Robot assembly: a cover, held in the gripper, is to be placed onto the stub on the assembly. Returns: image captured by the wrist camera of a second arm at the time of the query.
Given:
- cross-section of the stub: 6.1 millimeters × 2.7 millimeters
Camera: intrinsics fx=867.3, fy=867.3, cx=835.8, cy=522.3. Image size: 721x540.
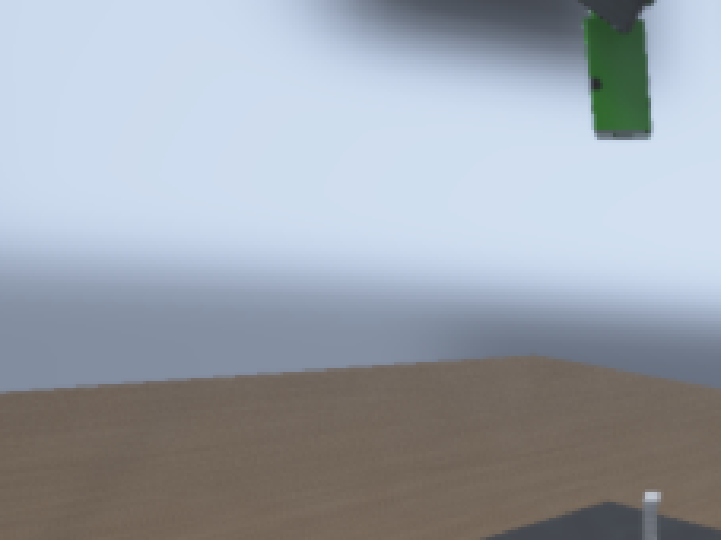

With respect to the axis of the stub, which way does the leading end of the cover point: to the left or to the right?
right
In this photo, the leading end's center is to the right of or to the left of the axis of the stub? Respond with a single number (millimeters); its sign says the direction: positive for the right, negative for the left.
-6.9
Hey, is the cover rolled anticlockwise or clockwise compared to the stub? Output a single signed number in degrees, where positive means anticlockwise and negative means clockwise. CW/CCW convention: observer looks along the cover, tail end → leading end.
3.0
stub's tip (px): (651, 496)
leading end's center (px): (623, 136)
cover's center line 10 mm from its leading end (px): (618, 70)
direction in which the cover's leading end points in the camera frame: [0.01, 0.95, 0.31]
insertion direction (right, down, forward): [-0.10, 0.95, 0.29]
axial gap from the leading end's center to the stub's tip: 63.1 mm
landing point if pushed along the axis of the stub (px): (614, 494)
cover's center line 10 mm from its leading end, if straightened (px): (625, 71)
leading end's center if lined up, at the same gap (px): (664, 141)
